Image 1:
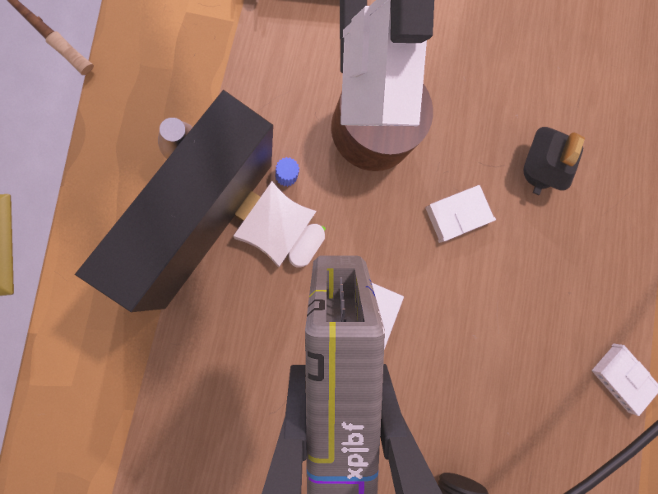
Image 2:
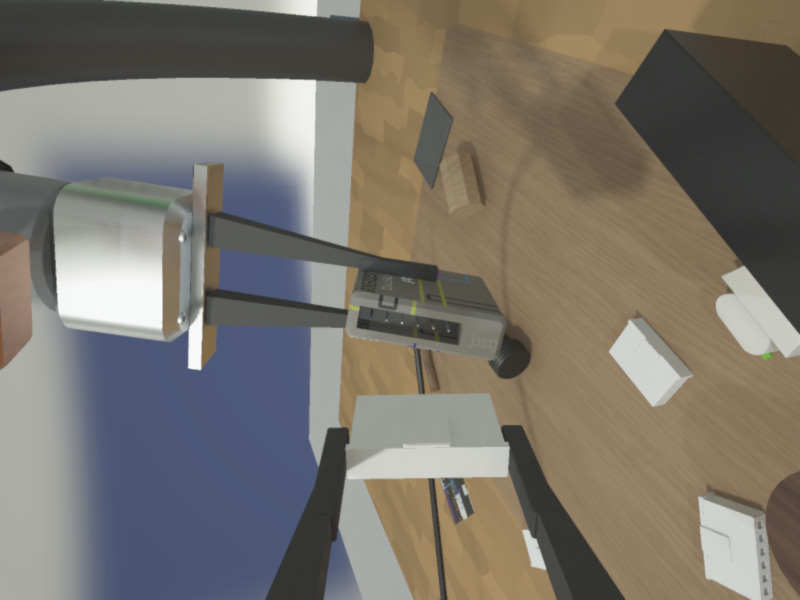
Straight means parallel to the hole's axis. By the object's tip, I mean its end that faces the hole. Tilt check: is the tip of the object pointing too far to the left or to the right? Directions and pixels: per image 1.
left
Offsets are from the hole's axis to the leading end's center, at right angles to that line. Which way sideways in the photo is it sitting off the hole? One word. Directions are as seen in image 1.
right
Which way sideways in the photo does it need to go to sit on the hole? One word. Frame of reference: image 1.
left
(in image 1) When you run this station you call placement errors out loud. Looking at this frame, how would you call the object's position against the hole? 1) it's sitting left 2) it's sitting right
2
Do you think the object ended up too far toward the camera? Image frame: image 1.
No
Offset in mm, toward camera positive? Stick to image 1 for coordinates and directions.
-4.9 mm
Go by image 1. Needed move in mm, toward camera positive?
4.9 mm
